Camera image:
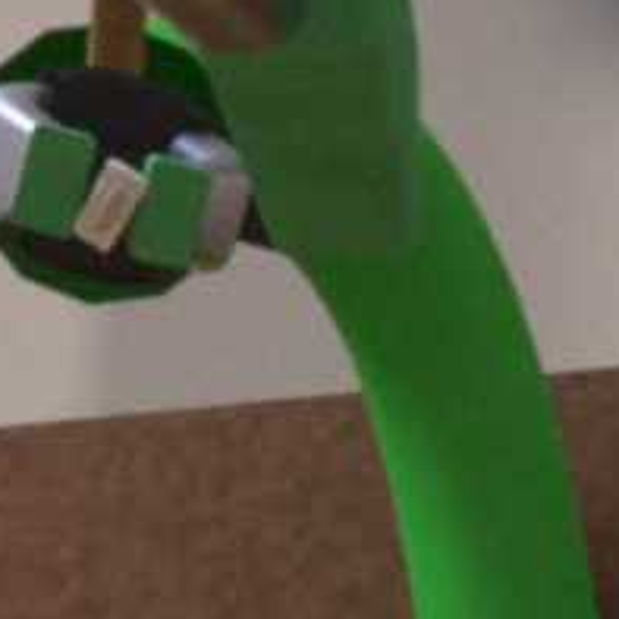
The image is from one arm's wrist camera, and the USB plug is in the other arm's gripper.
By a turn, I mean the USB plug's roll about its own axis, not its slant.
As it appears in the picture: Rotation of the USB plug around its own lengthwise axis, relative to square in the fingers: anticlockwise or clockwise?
Clockwise
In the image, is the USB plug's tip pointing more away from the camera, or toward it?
Toward
